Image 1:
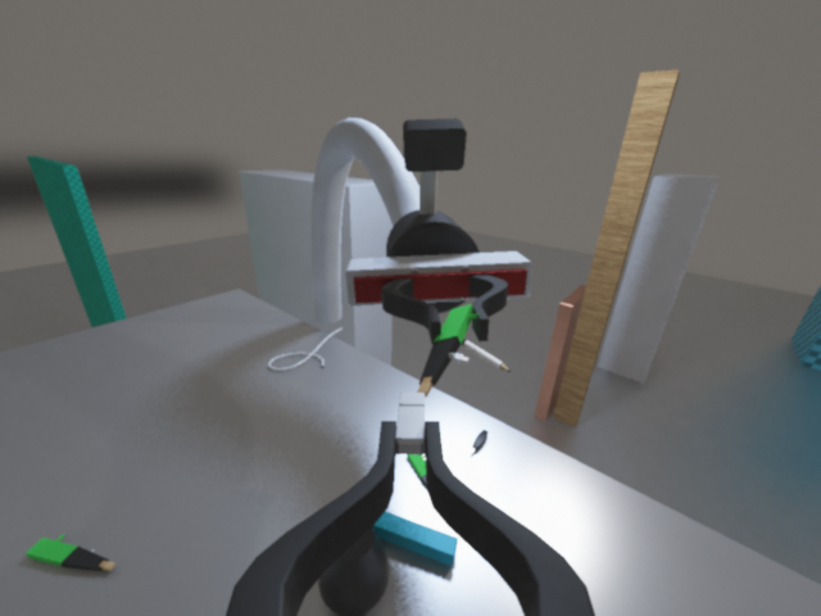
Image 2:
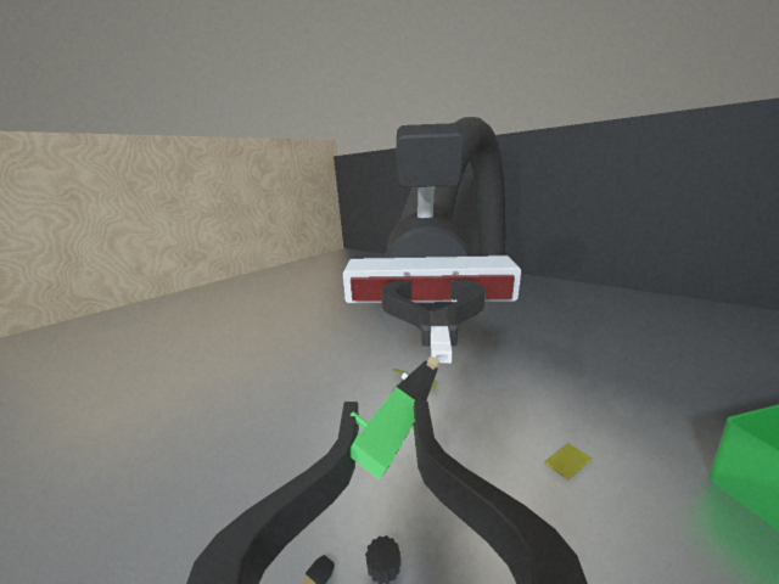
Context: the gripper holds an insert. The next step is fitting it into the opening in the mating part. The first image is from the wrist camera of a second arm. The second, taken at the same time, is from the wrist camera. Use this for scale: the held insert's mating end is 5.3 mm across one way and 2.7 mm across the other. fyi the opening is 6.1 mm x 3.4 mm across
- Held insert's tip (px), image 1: (421, 395)
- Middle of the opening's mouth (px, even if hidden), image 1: (412, 399)
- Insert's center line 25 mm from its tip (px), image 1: (440, 357)
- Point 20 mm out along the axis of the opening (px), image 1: (414, 371)
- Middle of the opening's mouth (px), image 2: (441, 357)
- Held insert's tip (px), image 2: (434, 360)
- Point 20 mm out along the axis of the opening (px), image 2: (444, 384)
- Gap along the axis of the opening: 2.6 mm
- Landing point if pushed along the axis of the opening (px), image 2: (434, 357)
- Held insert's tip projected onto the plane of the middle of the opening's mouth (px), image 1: (421, 399)
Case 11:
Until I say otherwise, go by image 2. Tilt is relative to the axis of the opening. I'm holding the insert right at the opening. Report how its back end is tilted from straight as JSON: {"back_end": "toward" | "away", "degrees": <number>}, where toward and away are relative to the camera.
{"back_end": "toward", "degrees": 10.0}
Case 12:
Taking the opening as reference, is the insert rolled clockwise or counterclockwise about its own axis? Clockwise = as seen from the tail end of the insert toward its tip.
Clockwise
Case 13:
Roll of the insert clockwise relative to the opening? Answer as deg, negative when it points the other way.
26.5
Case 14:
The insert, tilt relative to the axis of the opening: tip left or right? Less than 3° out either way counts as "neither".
Right
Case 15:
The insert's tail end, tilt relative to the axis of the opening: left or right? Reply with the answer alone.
Left
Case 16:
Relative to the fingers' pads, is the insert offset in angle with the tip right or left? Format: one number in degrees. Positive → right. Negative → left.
24.4
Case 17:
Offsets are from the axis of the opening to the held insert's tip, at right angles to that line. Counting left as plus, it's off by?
3.4 mm
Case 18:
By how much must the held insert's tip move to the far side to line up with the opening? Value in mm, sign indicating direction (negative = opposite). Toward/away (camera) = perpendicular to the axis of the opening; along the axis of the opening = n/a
0.5
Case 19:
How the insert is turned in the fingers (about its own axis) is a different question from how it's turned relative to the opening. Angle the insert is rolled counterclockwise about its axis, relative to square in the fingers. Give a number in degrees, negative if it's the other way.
-26.7
